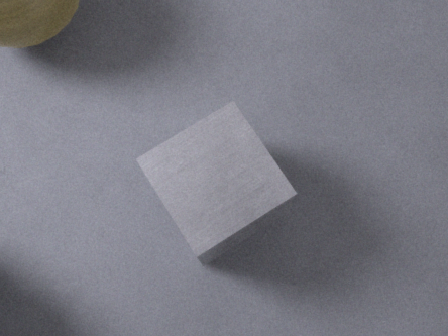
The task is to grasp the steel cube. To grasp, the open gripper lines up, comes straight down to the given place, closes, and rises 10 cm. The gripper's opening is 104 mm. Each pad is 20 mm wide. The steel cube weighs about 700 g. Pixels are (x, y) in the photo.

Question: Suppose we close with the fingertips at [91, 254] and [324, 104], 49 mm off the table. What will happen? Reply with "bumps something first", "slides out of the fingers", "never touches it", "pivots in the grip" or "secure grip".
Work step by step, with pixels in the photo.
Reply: Way in: clear.
Between the pads: nothing. They close 4 mm short of it.
Answer: never touches it
